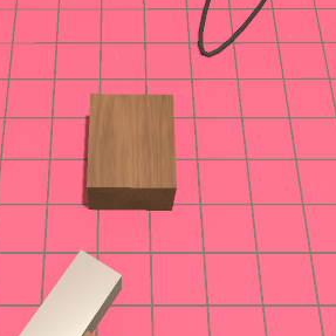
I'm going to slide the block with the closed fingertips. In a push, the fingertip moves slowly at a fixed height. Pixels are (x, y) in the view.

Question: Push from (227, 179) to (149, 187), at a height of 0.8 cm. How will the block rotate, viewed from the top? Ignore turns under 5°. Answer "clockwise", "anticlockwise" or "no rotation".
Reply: clockwise
